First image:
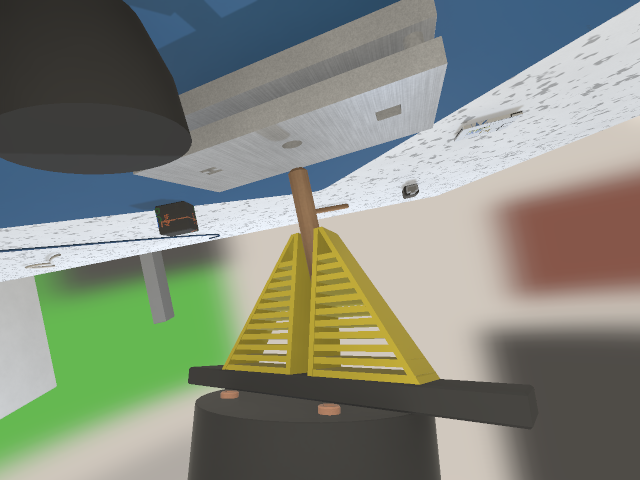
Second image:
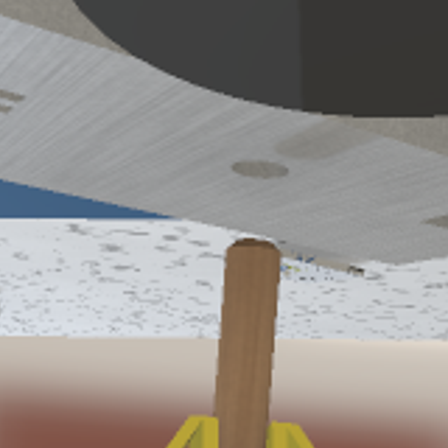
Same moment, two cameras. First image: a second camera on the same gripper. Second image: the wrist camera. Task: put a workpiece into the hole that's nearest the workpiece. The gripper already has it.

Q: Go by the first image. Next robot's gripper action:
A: It's lined up and straight, so push it straight in.
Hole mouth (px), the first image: (292, 144)
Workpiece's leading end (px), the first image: (297, 169)
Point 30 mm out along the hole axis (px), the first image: (310, 233)
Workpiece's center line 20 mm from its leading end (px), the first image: (309, 228)
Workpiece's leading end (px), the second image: (254, 242)
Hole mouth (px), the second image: (260, 169)
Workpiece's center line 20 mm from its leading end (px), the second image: (240, 414)
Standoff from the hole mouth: 0.0084 m
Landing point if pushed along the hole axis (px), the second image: (260, 169)
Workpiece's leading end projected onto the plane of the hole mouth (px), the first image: (291, 144)
